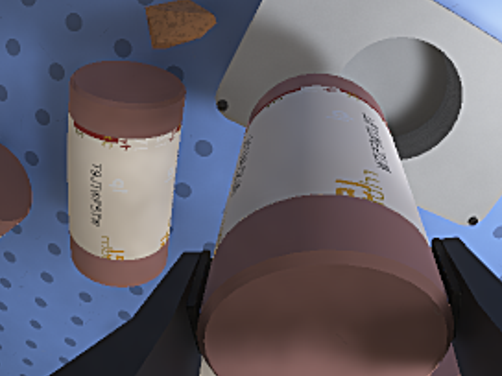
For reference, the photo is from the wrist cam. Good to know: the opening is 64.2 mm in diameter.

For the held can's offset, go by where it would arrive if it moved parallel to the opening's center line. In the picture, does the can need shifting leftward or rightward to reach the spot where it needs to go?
It needs shifting rightward.
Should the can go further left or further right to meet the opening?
right
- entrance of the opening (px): [398, 101]
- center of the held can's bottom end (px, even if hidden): [316, 138]
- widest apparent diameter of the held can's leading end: 131 px
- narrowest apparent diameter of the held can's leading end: 117 px
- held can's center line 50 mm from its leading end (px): [319, 205]
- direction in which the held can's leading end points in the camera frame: [-0.04, -0.35, 0.94]
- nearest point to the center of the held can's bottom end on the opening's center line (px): [412, 129]
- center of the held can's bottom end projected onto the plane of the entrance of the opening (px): [315, 110]
